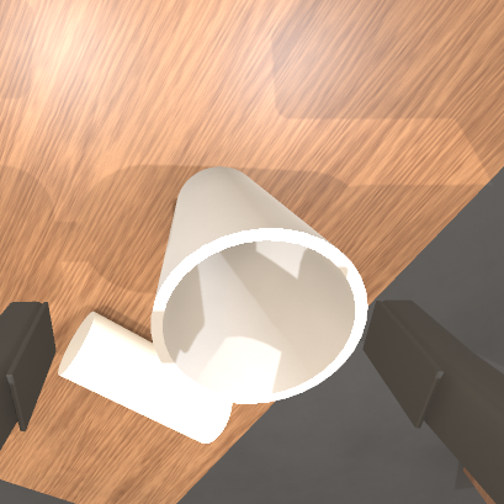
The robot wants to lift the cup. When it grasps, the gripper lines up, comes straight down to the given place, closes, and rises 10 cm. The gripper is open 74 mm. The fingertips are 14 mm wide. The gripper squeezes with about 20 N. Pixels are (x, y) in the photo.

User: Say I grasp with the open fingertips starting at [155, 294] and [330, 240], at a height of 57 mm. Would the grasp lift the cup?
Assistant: Yes
